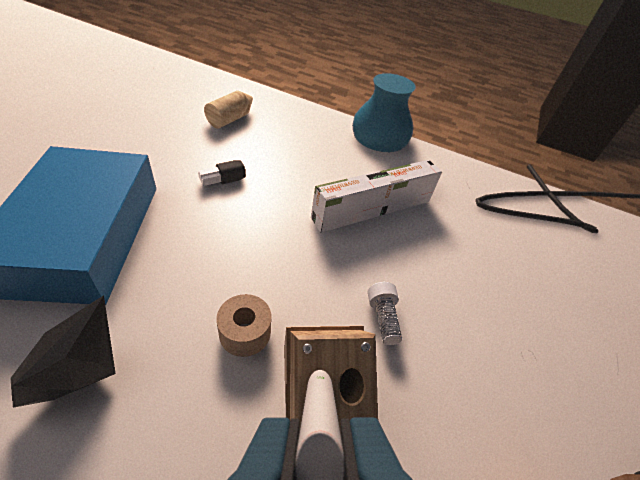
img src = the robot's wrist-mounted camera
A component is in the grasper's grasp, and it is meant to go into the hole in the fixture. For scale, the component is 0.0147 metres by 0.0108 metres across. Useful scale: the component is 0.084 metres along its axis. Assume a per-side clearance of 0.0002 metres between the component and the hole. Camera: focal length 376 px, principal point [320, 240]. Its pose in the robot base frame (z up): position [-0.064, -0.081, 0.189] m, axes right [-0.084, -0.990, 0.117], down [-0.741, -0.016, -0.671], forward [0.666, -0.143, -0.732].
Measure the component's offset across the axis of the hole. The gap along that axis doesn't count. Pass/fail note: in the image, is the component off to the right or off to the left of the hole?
Off to the left
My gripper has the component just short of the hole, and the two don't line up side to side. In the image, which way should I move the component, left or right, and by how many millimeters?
Right, 14.8 mm
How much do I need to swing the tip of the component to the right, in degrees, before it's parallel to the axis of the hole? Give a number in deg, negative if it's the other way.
-8
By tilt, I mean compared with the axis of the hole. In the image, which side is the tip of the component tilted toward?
Right
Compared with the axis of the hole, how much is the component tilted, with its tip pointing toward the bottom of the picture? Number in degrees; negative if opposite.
1
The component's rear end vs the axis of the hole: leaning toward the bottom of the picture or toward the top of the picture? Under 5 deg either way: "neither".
neither
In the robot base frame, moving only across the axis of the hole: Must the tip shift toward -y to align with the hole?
Yes
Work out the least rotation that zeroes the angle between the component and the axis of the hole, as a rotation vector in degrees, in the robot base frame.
[7, -1, 4]
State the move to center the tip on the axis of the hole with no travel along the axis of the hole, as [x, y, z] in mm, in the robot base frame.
[-0.4, -14.8, -0.2]
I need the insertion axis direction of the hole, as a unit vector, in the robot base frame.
[0.54, 0.00, -0.84]
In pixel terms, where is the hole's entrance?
[352, 386]
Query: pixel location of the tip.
[319, 387]
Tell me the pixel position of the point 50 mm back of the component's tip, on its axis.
[319, 421]
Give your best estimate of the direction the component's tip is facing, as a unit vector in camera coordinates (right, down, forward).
[0.00, 0.18, 0.98]
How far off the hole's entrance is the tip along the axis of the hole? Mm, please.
2.6 mm
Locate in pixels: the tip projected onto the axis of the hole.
[353, 387]
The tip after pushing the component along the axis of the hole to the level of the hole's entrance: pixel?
[319, 386]
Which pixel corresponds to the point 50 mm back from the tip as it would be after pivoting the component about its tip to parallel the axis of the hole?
[343, 423]
